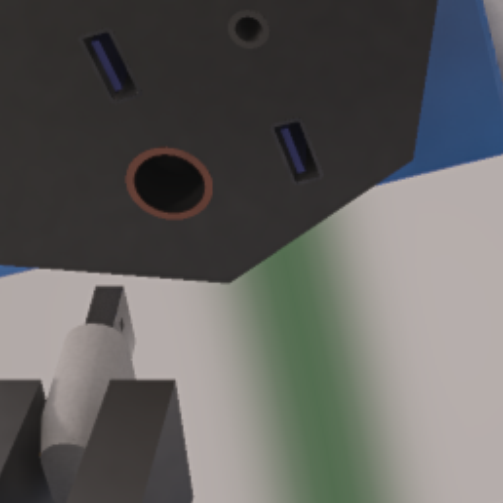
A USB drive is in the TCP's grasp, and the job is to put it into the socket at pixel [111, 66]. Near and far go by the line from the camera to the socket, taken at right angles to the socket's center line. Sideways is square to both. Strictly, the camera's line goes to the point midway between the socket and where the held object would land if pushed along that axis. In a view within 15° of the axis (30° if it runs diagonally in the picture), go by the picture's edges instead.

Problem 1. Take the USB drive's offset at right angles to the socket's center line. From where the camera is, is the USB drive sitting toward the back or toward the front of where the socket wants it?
back
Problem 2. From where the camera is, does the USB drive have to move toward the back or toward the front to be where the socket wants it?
front
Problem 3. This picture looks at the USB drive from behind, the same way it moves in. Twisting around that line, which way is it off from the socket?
Clockwise.
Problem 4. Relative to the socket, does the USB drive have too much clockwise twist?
Yes.
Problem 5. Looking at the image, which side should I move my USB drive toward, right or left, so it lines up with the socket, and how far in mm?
Left, 12.3 mm
